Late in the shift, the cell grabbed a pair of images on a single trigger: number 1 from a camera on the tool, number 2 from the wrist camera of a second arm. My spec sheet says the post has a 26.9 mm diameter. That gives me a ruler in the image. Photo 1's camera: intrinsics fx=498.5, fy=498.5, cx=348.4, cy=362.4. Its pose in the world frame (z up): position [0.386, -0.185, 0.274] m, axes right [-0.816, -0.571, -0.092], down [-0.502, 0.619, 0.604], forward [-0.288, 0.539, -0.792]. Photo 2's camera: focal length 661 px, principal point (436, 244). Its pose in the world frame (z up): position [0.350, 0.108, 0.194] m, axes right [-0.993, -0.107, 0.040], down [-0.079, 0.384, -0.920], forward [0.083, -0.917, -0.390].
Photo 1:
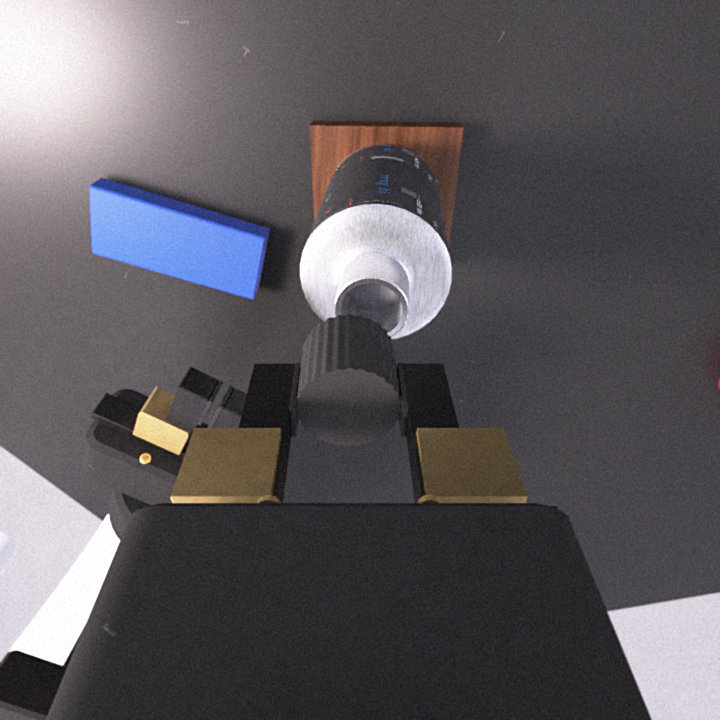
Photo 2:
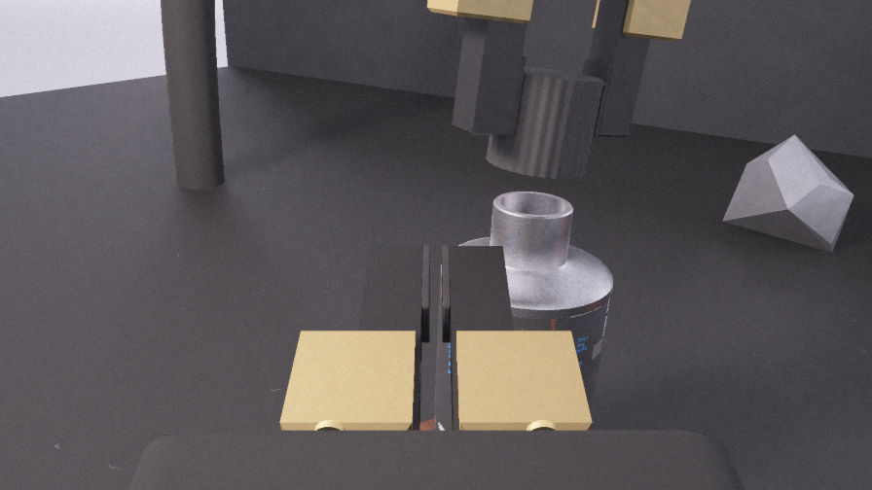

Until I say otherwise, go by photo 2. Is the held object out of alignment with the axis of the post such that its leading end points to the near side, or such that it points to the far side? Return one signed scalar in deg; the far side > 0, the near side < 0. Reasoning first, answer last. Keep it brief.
Leading end at (535, 165)
20 mm back along its center line: (546, 101)
If it were straight, that would be at (541, 101)
The difference has a component of 0.7 px to the far side
At about 0.6 px/mm, that's 0.7 / 0.6 = 1.2 mm
Its rear end leans asin(1.2 / 20) = 3° that way, so its leading end points to the near side
Answer: -3

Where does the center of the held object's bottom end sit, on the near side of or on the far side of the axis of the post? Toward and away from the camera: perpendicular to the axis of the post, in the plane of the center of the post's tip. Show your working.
Photo 2: leading end at (535, 165), post at (533, 203)
Photo 1: leading end at (348, 353), post at (371, 310)
Let g be the gap along the axis, d the offset away from photo 2's camera, and s the offset to the right in photo 2
s ≈ -0.6 mm
In photo 2 it looks 12.0 mm out along the axis: 0.95 g + 0.32 d = 12.0
In photo 1 it looks 15.0 mm out along the axis: 0.52 g - 0.7 d + 0.49 s = 15.0
Solving: g = 16.0 mm, d = -10.0 mm
Answer: near side

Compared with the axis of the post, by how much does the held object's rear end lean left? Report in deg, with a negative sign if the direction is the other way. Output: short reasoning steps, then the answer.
Leading end at (535, 165)
20 mm back along its center line: (546, 101)
If it were straight, that would be at (541, 101)
The difference has a component of 4.8 px right
At about 3.34 px/mm, that's 4.8 / 3.34 = 1.4 mm
Its rear end leans asin(1.4 / 20) = 4° that way, so its leading end points left
Answer: -4
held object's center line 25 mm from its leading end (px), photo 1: (348, 402)
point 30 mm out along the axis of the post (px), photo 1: (365, 361)
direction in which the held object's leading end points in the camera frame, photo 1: [0.00, -0.61, 0.80]
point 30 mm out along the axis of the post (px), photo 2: (542, 114)
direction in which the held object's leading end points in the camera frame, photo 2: [-0.12, 0.93, 0.35]
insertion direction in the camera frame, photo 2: [-0.04, 0.92, 0.39]
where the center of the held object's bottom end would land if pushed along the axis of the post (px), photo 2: (530, 213)
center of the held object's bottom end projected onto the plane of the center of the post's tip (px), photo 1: (352, 327)
